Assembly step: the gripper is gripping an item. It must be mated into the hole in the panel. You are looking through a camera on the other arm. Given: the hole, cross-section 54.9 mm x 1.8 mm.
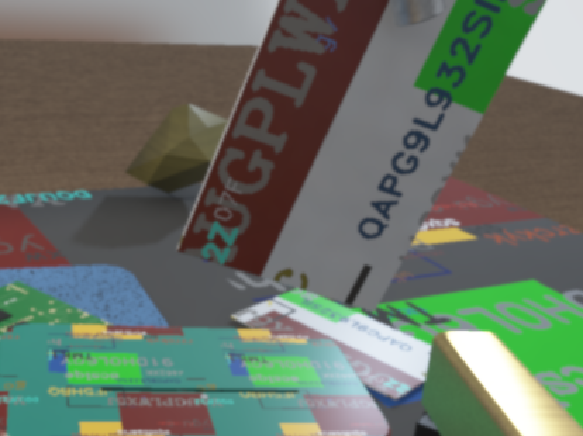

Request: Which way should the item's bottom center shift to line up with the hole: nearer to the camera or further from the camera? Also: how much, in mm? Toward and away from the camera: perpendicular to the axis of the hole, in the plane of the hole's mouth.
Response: 1.7 mm further
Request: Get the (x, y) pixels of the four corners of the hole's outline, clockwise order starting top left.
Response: (102, 387), (295, 389), (297, 393), (103, 390)
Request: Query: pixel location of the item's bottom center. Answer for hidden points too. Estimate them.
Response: (278, 282)
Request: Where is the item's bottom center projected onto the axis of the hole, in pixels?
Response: (219, 270)
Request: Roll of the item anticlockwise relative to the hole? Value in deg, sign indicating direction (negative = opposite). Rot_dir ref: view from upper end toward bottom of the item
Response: -1
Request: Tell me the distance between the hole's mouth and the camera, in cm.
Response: 21.5 cm
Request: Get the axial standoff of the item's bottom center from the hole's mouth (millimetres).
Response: 35.6
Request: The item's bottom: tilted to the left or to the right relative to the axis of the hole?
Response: Left
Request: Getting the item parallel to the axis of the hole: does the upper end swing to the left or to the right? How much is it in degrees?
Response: 14° left
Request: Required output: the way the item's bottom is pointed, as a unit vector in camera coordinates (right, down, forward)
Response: [-0.35, 0.82, 0.45]
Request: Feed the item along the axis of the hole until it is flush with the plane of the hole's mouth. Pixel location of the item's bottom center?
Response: (255, 402)
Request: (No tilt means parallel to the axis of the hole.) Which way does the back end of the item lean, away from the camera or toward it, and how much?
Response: Away from the camera, 4 degrees.
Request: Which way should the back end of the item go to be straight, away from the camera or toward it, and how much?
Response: Toward the camera, 4 degrees.
